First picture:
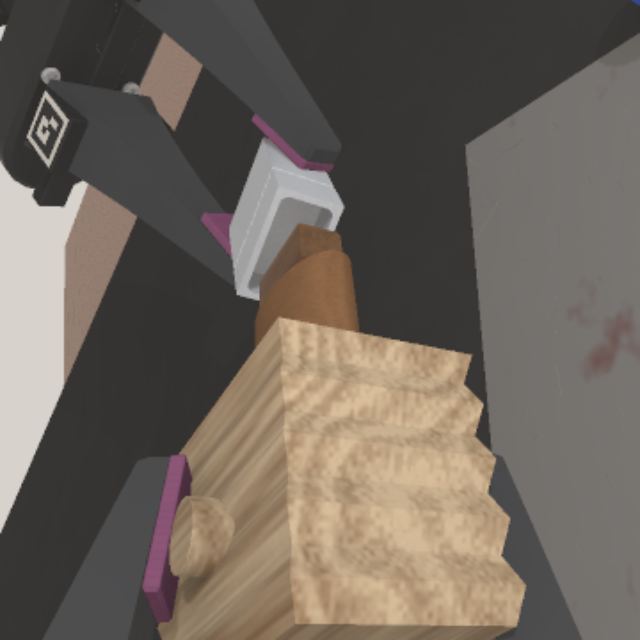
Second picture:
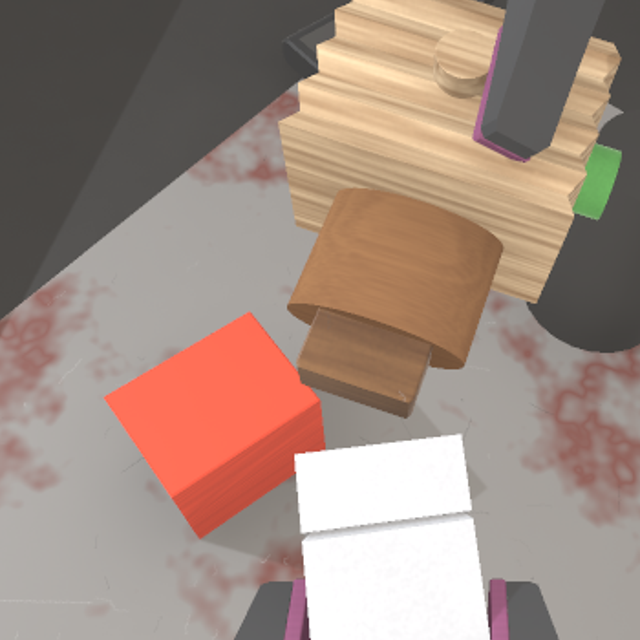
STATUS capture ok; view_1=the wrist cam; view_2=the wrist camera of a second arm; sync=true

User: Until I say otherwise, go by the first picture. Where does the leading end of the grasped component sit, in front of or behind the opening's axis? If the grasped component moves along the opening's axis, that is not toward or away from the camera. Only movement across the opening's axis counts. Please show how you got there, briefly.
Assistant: The first picture: leading end at (298, 257), opening at (290, 251)
The second picture: leading end at (353, 393), opening at (378, 451)
Let g be the gap along the axis, d the offset away from the first picture's camera, and s the offset to the right in the first picture
s ≈ 1.2 mm
In the first picture it looks 1.5 mm out along the axis: 0.42 g + 0.91 d - 0.01 s = 1.5
In the second picture it looks 9.2 mm out along the axis: 0.99 g - 0.09 d - 0.11 s = 9.2
Solving: g = 9.2 mm, d = -2.6 mm
=> In front

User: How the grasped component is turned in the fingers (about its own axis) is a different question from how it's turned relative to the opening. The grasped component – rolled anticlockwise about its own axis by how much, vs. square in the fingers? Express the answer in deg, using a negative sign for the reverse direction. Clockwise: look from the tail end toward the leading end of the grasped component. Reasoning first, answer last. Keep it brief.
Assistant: Across its leading end, its midline runs from (278, 252) to (317, 261)
Square in the fingers, that would run from (277, 258) to (319, 255)
So it's rolled about 28° clockwise
=> -28

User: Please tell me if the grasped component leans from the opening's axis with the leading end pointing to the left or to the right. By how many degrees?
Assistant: 10° right

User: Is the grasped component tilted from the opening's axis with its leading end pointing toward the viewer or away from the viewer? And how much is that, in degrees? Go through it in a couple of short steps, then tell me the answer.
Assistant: Leading end at (298, 257)
50 mm back along its center line: (317, 528)
If it were straight, that would be at (347, 418)
The difference has a component of 121.7 px away from the viewer
At about 5.84 px/mm, that's 121.7 / 5.84 = 20.8 mm
Its tail end leans asin(20.8 / 50) = 25° that way, so its leading end points toward the viewer
=> 25° toward

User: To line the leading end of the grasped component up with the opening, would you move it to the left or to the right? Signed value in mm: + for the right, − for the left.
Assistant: -1.2

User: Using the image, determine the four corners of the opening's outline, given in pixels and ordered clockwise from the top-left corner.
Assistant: (282, 194), (335, 211), (296, 304), (245, 290)

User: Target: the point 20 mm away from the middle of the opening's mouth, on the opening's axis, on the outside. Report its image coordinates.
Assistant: (303, 297)

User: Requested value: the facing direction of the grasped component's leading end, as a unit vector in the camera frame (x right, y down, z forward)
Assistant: [-0.12, -0.74, 0.66]

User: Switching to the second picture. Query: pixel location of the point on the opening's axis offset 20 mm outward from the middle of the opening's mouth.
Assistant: (363, 326)

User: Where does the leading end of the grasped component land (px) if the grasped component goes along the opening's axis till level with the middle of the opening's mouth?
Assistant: (359, 452)

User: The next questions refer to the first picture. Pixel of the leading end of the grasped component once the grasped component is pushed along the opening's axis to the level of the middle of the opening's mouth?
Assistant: (292, 237)

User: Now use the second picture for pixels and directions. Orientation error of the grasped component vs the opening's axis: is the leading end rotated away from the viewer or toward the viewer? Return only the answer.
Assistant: Toward
